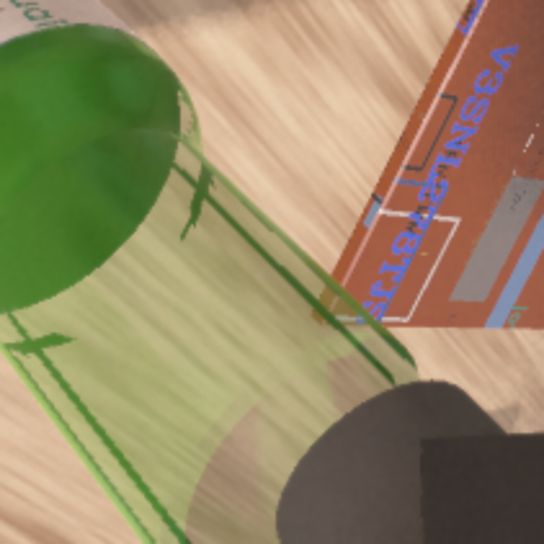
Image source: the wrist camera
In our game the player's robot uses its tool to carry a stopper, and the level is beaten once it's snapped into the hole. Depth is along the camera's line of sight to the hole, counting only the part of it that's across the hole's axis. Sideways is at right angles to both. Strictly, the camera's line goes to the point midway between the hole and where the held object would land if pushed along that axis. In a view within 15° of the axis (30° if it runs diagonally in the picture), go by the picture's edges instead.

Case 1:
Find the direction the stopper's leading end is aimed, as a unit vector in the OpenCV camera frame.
[-0.52, -0.45, 0.73]

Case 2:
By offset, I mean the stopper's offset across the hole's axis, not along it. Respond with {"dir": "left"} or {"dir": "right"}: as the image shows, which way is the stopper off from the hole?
{"dir": "right"}

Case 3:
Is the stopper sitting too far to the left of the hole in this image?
No

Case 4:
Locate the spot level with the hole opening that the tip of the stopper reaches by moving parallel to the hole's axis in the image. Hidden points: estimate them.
[328, 419]

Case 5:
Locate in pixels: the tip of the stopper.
[379, 472]

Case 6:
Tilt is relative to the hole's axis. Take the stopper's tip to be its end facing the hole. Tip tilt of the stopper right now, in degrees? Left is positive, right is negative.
-7°

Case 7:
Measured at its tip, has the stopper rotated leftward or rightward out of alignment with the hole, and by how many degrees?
Rightward, 7°

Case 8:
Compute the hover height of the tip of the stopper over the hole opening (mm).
7.5 mm

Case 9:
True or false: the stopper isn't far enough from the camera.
True

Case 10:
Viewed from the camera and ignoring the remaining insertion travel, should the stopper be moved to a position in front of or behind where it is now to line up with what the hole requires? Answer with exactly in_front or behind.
behind
